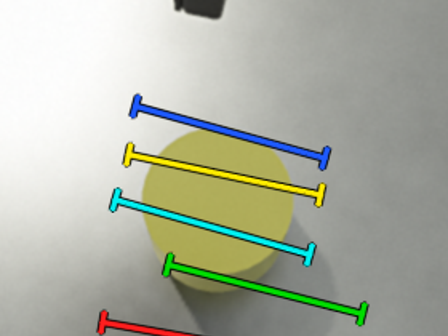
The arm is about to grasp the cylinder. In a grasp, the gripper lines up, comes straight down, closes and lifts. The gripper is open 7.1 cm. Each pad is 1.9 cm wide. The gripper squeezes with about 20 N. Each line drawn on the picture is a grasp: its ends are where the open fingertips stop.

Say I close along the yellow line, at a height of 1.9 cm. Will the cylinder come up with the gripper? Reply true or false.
true
